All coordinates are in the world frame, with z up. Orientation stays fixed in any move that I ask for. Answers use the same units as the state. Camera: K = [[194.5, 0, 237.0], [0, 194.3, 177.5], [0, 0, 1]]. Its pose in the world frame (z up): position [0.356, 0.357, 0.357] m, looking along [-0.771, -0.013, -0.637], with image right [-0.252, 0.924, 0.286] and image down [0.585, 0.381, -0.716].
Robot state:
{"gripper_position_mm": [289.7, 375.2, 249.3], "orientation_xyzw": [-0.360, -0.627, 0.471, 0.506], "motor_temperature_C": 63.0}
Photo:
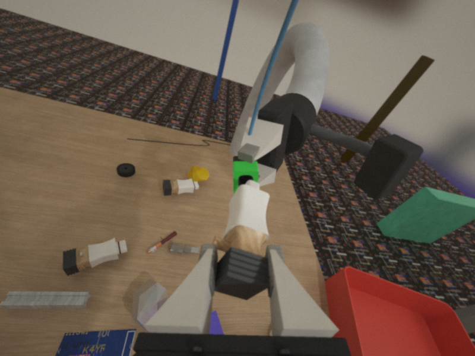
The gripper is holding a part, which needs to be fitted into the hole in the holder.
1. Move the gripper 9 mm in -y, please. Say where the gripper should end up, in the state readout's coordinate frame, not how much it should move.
[289.7, 366.2, 249.3]
